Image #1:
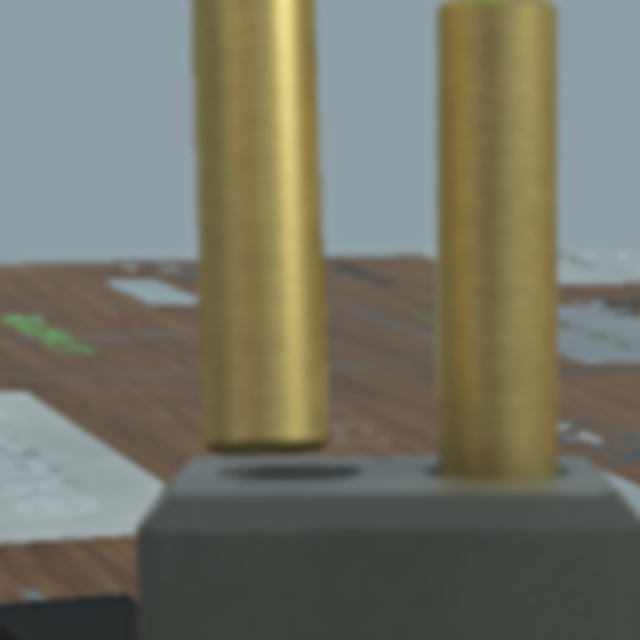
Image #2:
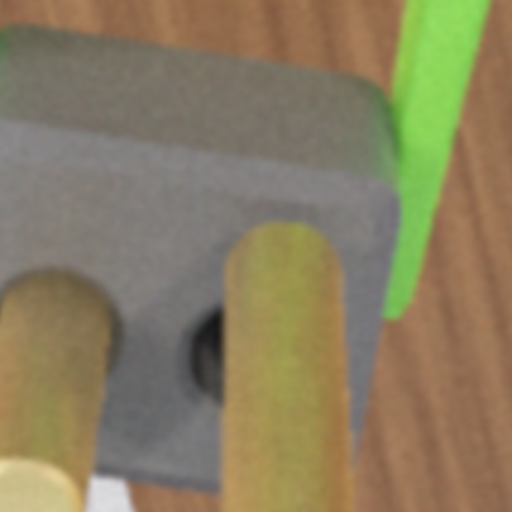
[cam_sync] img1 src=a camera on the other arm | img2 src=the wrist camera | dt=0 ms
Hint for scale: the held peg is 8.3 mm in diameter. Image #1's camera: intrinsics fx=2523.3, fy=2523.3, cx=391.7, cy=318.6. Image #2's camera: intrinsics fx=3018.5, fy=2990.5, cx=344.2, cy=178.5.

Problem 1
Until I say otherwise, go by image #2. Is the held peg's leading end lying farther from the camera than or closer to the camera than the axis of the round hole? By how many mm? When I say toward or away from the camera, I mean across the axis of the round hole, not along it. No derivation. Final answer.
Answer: 8 mm closer
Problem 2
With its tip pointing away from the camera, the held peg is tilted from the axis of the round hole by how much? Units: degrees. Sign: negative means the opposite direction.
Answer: -9
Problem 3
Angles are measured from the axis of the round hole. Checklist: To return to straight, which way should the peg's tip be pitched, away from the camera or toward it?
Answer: The tip should be pitched 9° away from the camera.
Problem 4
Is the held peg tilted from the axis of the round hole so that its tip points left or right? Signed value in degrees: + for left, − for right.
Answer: 0
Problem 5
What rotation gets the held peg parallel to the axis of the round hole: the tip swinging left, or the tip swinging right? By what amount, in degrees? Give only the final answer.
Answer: 0 deg
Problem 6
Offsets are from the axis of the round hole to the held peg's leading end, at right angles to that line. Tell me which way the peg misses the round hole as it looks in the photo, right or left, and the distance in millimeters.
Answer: Right, 3 millimeters
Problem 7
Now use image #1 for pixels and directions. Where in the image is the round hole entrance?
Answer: (289, 472)
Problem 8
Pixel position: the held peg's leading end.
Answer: (266, 452)
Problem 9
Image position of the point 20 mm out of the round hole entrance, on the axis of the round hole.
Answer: (288, 180)
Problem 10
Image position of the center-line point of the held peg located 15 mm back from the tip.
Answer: (259, 224)
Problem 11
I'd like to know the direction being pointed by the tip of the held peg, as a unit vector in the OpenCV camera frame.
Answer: [0.03, 0.99, -0.10]
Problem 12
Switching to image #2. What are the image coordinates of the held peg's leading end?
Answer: (283, 268)
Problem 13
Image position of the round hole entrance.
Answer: (247, 362)
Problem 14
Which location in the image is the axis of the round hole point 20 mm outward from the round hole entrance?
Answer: (245, 474)
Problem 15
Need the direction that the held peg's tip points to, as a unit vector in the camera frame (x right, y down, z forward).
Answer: [-0.03, -0.46, 0.89]
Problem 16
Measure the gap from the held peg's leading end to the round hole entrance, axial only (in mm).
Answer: 2
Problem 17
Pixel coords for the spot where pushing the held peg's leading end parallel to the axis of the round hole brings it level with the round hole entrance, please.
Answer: (283, 257)
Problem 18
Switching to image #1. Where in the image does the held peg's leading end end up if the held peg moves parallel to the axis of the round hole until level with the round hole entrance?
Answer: (266, 486)
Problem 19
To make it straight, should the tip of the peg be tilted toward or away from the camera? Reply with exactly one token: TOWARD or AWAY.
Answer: AWAY
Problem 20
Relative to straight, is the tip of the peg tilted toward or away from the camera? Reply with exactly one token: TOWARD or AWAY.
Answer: TOWARD
